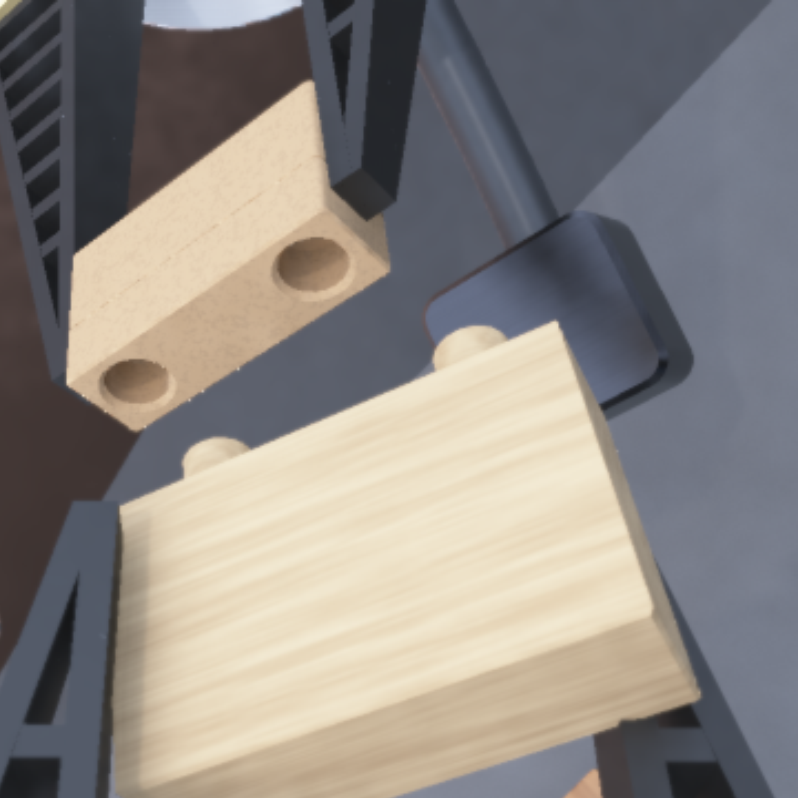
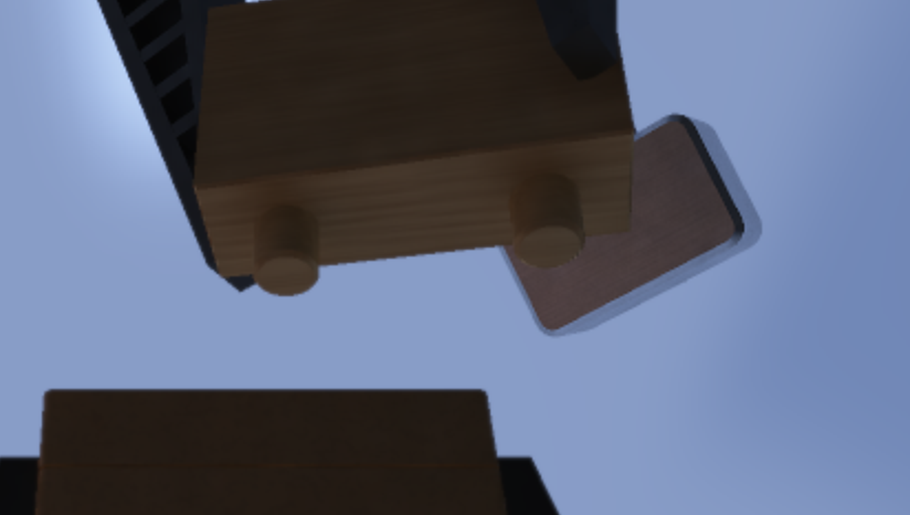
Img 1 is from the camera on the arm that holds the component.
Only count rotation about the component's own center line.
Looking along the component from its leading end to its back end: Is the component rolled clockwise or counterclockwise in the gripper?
Clockwise
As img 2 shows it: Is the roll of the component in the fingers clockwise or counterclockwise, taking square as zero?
Clockwise
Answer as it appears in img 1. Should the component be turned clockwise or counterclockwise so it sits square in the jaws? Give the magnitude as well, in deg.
Clockwise, 27.6 degrees
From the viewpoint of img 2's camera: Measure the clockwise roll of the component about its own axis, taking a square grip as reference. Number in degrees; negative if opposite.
27.6
